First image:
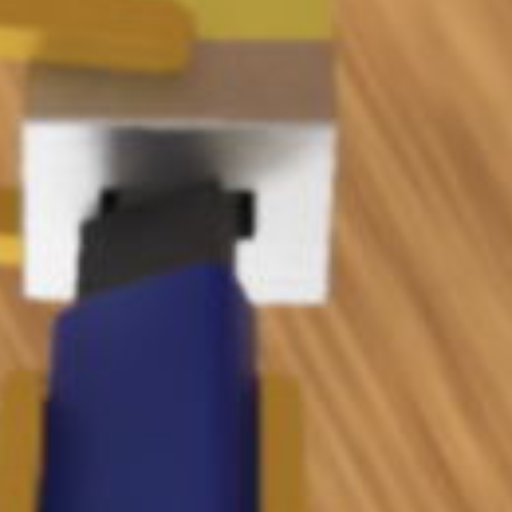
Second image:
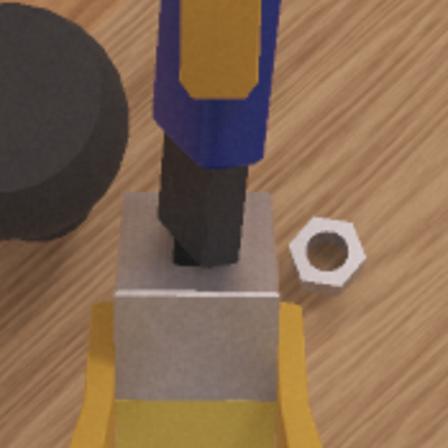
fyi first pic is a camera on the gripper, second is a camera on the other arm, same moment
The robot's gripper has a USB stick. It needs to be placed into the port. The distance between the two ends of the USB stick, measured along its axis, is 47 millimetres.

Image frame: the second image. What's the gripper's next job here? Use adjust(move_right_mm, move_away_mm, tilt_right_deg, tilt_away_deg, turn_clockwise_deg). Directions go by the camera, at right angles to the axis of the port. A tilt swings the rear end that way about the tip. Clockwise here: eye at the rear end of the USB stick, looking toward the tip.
adjust(0.0, 1.6, -4, 1, 25)
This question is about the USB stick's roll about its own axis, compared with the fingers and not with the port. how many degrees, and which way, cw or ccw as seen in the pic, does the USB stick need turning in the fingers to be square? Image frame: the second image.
25° cw
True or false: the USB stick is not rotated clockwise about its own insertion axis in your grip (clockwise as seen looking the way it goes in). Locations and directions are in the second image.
True
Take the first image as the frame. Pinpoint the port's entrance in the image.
(177, 215)
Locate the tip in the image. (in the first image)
(157, 218)
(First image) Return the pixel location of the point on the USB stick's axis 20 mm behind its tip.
(152, 387)
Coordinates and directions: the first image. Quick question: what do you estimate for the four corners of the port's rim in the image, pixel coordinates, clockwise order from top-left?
(97, 186), (259, 189), (256, 243), (97, 240)
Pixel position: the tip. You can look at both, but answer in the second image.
(196, 241)
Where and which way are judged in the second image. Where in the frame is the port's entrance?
(197, 238)
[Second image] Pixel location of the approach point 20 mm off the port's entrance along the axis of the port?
(198, 65)
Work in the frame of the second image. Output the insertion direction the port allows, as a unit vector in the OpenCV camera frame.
[0.01, 0.88, 0.48]
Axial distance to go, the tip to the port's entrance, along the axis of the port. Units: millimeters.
0.5 mm
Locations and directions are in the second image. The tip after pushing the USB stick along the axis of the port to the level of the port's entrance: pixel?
(196, 245)
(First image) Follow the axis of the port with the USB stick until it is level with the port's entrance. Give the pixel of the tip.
(157, 214)
